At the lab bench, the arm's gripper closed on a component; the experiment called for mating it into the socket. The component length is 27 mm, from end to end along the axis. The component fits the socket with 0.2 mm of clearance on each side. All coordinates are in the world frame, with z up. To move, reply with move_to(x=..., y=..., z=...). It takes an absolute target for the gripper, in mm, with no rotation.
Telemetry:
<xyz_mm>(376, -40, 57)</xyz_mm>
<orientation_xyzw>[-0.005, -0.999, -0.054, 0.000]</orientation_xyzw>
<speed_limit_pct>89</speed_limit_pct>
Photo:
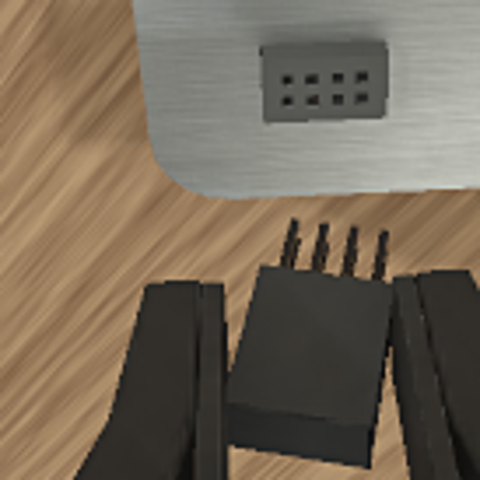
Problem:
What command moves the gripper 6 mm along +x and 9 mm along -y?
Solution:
move_to(x=382, y=-49, z=57)
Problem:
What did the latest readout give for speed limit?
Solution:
89%
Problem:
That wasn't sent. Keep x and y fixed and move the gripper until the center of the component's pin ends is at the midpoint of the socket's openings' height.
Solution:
move_to(x=376, y=-40, z=28)
